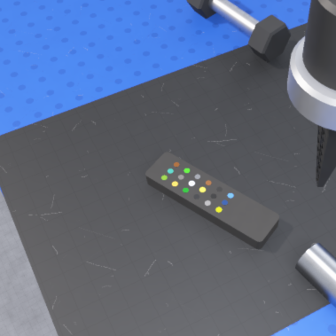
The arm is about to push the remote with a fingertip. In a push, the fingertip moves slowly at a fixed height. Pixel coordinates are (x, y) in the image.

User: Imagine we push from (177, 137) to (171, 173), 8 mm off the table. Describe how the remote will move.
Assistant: It slides, and turns counterclockwise by about 15° (seen from above).

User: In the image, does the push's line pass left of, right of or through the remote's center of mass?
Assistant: Left of it

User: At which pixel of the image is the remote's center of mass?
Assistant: (210, 198)

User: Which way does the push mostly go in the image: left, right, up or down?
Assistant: down
